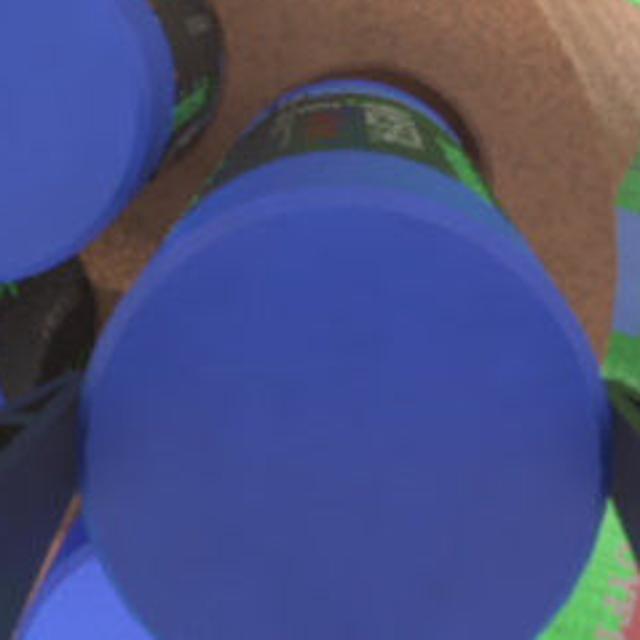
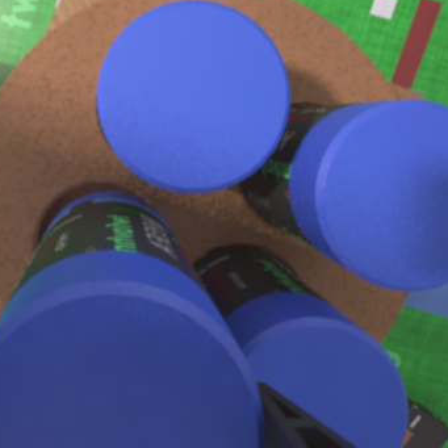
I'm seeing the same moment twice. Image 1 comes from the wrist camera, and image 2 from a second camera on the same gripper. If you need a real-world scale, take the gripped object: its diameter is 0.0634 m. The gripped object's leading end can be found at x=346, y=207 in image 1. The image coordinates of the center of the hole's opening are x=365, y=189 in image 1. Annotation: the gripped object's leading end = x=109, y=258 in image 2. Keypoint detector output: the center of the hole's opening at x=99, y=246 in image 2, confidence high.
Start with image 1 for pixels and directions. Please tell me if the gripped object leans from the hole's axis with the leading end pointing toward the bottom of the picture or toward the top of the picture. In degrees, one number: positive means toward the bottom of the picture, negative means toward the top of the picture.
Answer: +0.3
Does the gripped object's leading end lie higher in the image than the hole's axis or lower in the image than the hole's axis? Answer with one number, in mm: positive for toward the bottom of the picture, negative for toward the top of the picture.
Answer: 0
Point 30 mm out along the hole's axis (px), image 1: x=367, y=221
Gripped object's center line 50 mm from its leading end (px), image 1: x=345, y=278
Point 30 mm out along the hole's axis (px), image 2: x=98, y=266
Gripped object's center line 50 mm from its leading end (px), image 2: x=109, y=306
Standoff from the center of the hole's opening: 19 mm
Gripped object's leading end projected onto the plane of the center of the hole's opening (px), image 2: x=109, y=246
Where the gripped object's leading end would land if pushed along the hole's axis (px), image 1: x=347, y=188
